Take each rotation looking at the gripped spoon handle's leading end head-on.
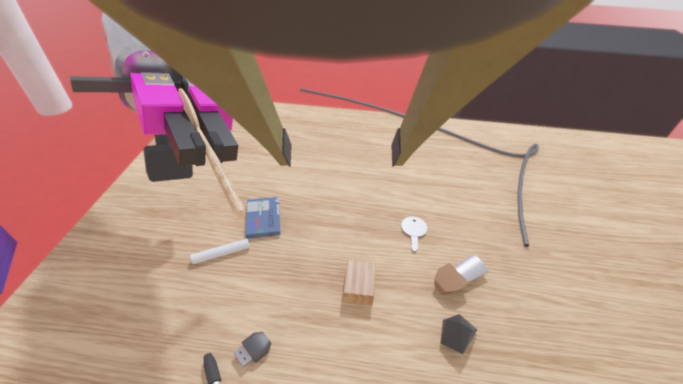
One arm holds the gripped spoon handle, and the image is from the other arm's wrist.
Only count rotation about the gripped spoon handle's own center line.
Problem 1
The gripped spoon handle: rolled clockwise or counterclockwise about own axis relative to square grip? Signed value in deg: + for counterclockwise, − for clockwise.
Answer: 15
